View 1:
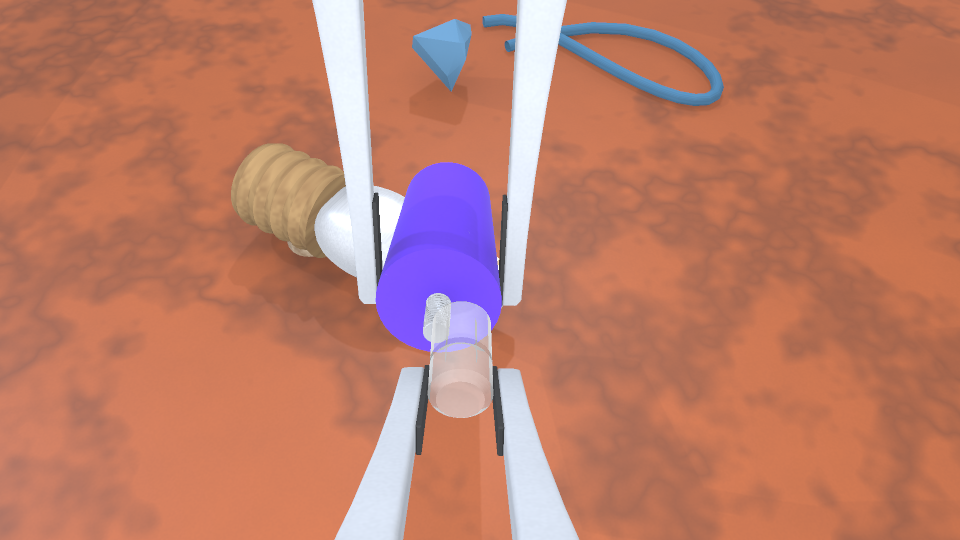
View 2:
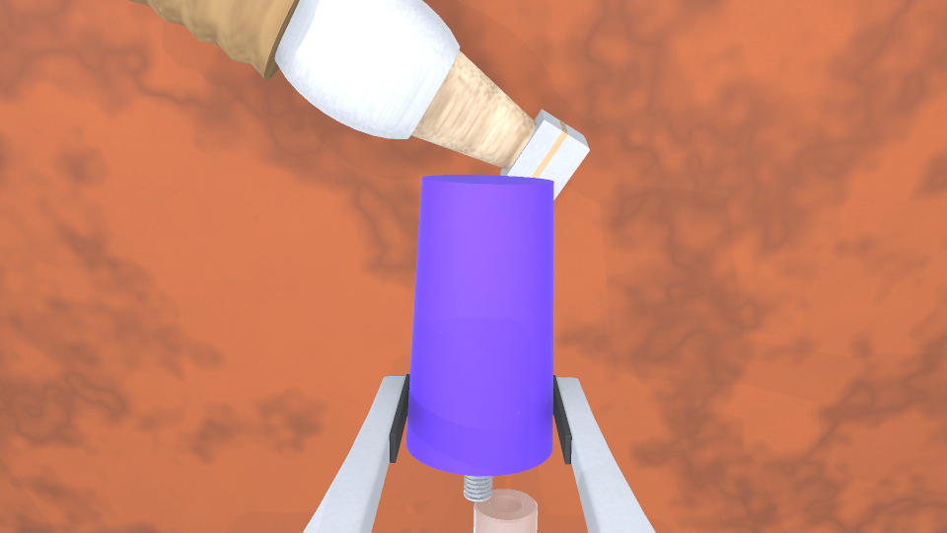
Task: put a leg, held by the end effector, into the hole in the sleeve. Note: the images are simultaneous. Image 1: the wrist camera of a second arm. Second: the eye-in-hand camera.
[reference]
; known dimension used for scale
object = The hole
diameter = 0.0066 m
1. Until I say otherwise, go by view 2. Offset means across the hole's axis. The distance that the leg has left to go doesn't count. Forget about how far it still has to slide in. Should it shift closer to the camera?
Yes
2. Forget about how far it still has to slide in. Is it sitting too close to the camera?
No
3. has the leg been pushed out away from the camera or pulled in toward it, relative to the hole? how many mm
pushed out away from the camera, 2.7 mm
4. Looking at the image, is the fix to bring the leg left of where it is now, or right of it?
The fix is to bring it right.
